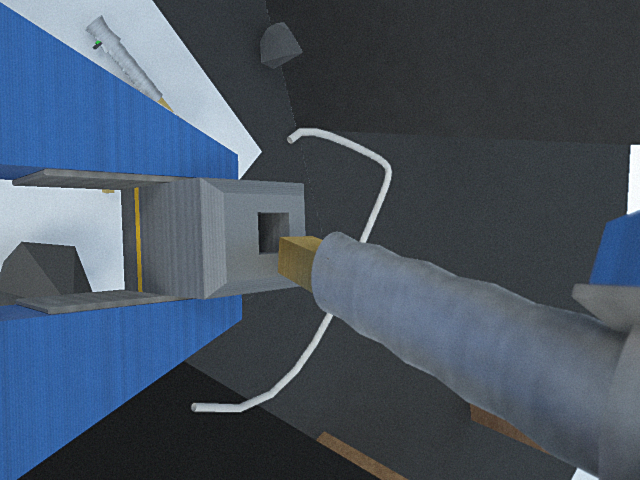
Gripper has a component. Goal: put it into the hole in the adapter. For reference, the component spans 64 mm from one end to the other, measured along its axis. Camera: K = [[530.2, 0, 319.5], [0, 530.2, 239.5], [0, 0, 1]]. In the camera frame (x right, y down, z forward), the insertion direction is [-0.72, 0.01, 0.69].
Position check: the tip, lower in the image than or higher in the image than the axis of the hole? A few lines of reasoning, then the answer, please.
Tip at (294, 253), hole at (274, 233)
Gap along the axis ≈ 1.3 mm
Pushed straight in, it lands at (288, 253)
Its miss has a component of 20.8 px down in the image
Scale that way ≈ 7.06 px/mm
Offset = 20.8 / 7.06 = 2.9 mm
Final answer: lower
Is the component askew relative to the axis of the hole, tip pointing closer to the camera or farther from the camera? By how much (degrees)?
18 deg farther
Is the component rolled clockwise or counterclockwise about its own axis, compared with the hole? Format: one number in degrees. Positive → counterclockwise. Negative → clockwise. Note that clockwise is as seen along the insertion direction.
1
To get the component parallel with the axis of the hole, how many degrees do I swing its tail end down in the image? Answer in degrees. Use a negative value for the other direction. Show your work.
Tip at (294, 253)
30 mm back along its center line: (431, 319)
If it were straight, that would be at (495, 255)
The difference has a component of 58.4 px down in the image
At about 10.24 px/mm, that's 58.4 / 10.24 = 5.7 mm
Its tail end leans asin(5.7 / 30) = 11° that way, so its tip points up in the image
Final answer: -11
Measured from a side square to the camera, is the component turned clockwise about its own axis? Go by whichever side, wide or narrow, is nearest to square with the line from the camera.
no
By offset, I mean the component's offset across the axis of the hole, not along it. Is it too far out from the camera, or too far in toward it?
Too far out from the camera, 2.6 mm.
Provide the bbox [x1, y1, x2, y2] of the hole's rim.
[257, 212, 290, 254]
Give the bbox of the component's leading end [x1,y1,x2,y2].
[276, 235, 311, 272]
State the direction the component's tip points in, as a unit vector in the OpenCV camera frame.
[-0.46, -0.18, 0.87]
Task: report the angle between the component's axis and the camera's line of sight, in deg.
28
